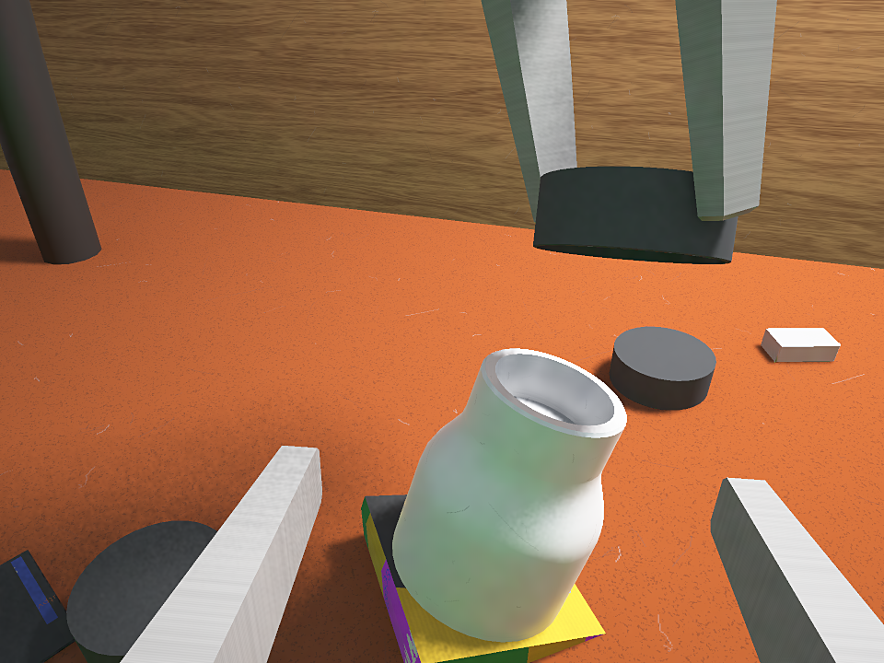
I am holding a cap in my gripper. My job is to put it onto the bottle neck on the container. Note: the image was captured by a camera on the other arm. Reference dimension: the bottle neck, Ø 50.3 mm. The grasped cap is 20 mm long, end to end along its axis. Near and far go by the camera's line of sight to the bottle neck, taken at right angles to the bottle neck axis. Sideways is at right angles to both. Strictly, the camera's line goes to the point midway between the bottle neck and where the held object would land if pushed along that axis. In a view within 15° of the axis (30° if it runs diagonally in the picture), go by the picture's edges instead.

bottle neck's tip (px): [554, 386]
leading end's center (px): [627, 255]
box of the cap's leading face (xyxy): [532, 245, 731, 264]
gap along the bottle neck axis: 49.7 mm
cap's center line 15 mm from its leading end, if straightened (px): [649, 205]
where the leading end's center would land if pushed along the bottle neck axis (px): [564, 396]

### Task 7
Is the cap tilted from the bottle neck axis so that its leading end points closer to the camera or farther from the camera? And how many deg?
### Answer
closer, 16°

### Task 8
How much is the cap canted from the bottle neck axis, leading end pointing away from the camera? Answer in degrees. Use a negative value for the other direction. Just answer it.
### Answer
-16

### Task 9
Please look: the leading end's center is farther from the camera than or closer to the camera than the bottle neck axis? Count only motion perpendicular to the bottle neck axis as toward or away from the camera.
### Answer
closer

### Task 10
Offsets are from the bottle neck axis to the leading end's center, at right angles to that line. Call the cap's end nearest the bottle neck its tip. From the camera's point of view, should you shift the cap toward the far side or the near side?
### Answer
The far side

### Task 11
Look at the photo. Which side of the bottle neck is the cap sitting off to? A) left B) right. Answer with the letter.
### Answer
B

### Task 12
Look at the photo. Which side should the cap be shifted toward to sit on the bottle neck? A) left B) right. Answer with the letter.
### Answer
A

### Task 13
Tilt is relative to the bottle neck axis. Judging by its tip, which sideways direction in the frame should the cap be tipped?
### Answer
Left

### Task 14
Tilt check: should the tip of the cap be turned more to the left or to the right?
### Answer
left
